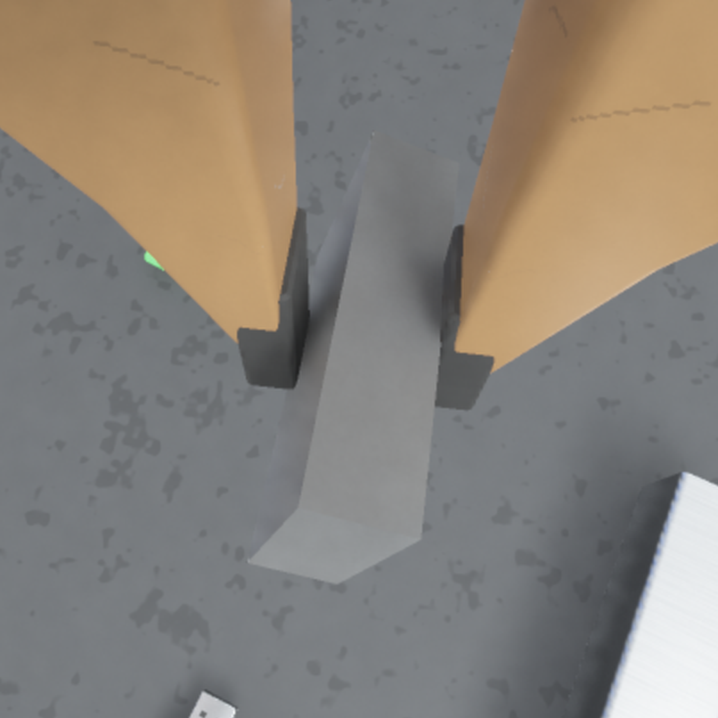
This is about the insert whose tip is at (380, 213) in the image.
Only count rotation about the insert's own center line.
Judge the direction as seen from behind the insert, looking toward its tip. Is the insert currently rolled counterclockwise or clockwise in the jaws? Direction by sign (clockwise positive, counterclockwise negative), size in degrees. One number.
16
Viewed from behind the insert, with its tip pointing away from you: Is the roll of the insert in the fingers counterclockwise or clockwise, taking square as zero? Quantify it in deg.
clockwise, 16°
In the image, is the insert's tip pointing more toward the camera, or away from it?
away
